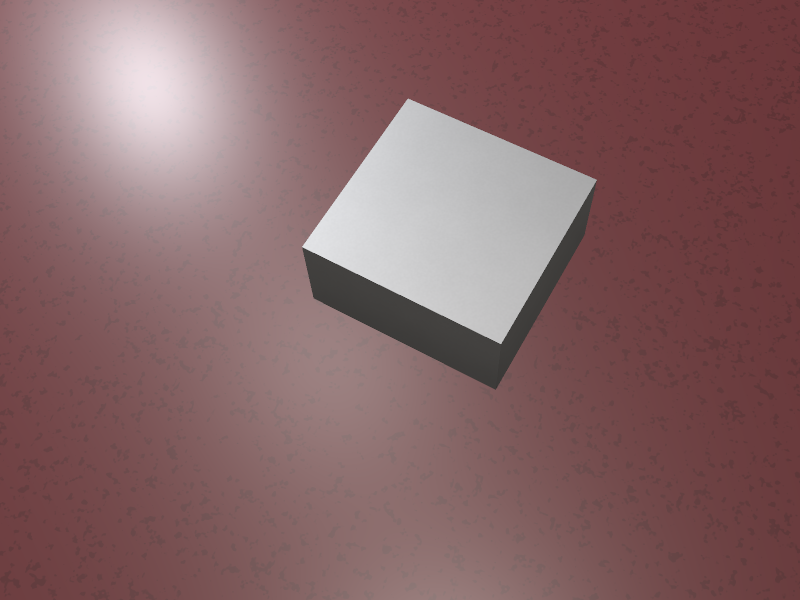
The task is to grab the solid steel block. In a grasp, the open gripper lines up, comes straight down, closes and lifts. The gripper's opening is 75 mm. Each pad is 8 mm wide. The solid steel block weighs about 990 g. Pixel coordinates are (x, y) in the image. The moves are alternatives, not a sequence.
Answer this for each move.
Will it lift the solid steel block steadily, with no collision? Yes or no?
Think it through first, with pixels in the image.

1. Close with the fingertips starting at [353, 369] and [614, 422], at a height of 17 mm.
Way in: clear.
Between the pads: nothing. They close 6 mm to the side of it.
Answer: No

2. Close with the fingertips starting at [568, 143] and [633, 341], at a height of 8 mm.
Way in: clear.
The fingers overlap it by 23 mm from their tips.
They meet a corner or a slope.
That's too steep for friction to hold.
Answer: No
